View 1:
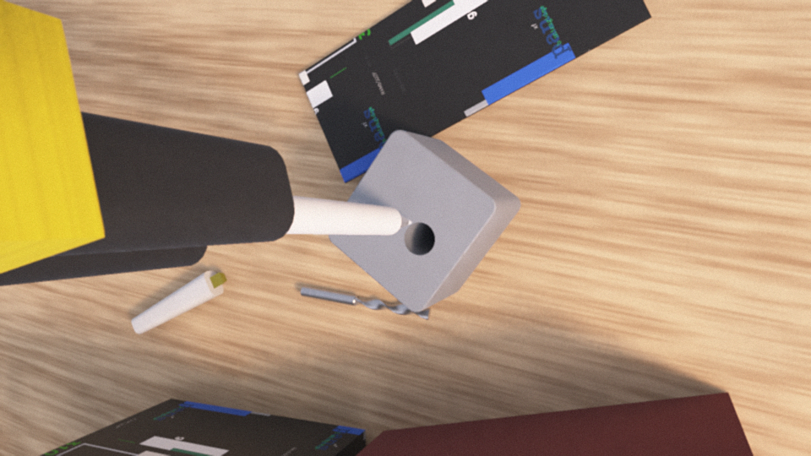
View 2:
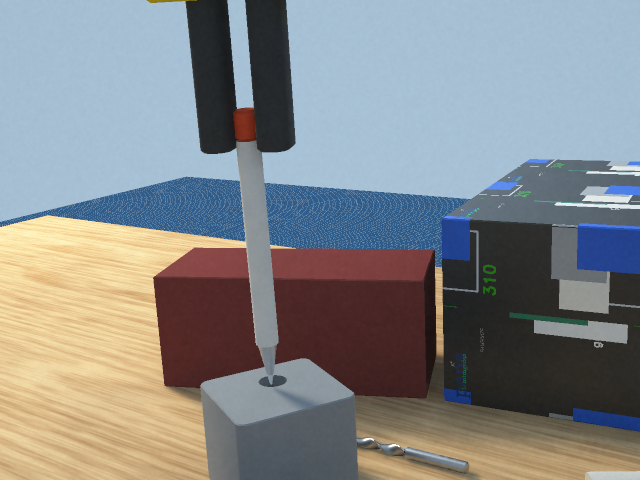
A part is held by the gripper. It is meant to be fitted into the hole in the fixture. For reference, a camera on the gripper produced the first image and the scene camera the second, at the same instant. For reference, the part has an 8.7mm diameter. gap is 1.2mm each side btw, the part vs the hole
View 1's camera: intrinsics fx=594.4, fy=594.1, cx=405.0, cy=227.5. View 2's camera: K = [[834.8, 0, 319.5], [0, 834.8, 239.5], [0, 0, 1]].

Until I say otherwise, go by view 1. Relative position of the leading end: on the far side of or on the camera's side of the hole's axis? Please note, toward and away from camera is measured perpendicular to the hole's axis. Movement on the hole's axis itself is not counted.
Far side
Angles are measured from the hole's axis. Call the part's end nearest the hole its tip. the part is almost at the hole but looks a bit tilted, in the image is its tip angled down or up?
its tip is angled down.
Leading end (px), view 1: [410, 222]
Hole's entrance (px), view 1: [419, 238]
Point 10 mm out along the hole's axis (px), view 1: [408, 241]
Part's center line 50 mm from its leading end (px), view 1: [335, 217]
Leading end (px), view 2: [271, 383]
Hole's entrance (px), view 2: [272, 380]
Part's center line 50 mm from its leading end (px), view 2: [259, 262]
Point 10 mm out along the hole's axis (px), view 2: [271, 357]
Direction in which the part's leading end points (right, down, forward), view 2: [0.07, 0.95, 0.32]
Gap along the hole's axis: 1.5 mm
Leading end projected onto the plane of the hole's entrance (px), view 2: [271, 387]
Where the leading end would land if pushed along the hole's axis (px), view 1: [412, 222]
